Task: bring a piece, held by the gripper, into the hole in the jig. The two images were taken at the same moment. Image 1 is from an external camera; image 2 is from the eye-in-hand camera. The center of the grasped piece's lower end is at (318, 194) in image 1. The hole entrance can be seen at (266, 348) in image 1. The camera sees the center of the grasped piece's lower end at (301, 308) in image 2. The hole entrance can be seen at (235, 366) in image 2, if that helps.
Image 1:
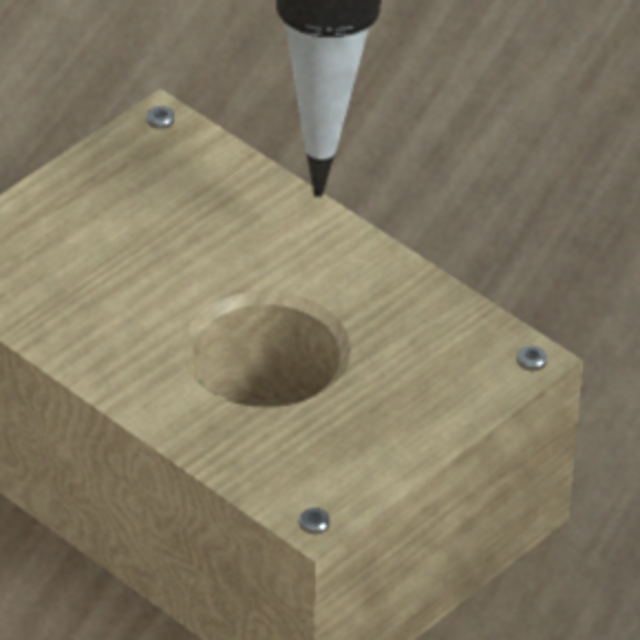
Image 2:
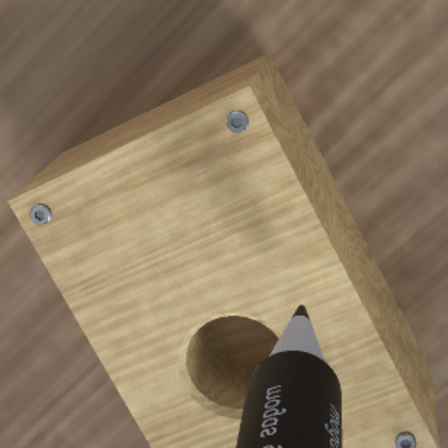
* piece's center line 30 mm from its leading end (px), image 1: (326, 33)
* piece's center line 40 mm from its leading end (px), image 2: (292, 411)
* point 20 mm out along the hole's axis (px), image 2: (220, 418)
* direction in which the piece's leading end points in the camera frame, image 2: [0.07, -0.19, 0.98]
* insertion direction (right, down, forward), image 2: [0.11, -0.24, 0.96]
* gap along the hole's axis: 10.1 mm
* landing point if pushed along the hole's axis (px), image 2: (305, 286)
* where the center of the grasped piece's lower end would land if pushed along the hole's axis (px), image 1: (317, 244)

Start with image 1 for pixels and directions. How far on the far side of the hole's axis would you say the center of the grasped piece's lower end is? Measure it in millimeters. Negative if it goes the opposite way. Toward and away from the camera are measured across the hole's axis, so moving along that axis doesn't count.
23.5

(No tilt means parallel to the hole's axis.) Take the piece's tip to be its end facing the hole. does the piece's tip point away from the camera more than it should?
no

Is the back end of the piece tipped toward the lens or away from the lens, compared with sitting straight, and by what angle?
Away from the lens, 4°

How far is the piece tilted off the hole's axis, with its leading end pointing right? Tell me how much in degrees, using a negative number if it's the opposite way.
-1

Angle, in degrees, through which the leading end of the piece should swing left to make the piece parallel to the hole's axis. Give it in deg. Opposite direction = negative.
-1

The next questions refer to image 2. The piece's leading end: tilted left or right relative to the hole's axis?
left

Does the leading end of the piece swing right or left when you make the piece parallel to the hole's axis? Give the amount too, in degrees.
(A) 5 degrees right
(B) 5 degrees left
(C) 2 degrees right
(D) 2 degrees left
C
